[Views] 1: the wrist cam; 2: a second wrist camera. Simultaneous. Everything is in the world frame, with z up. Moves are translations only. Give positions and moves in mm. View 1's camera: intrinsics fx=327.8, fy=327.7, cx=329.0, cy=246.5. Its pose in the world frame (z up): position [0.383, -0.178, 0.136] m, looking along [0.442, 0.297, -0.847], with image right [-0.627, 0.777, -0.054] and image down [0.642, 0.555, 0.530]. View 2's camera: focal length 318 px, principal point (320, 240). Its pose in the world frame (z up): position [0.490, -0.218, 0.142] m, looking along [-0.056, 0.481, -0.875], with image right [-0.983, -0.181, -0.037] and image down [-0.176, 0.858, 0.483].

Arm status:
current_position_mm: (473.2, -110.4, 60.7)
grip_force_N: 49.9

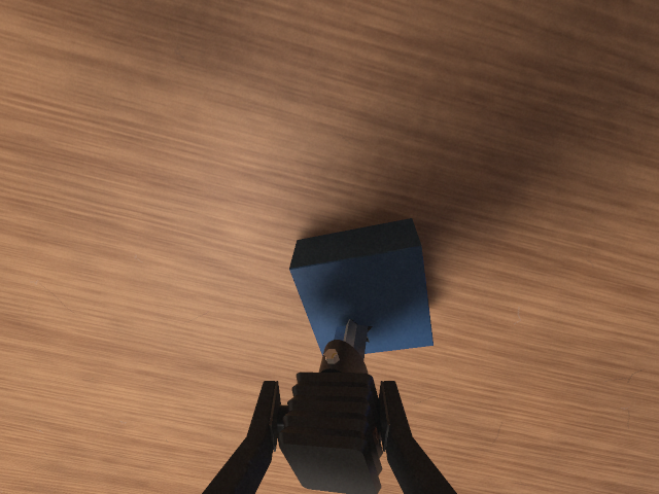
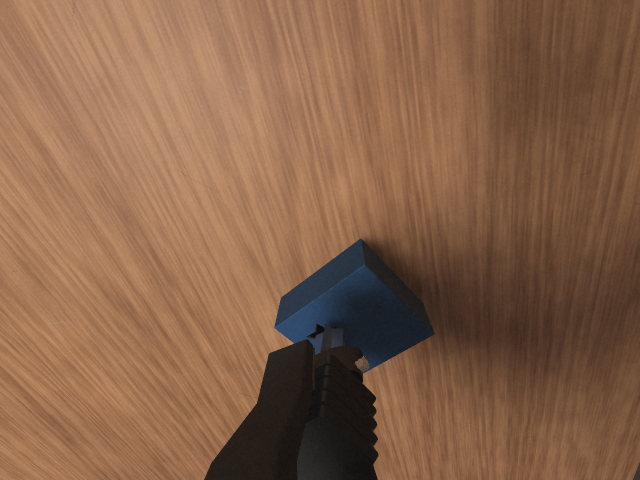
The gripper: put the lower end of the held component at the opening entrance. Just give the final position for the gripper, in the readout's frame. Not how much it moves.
(476.3, -106.1, 57.7)
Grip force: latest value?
49.9 N
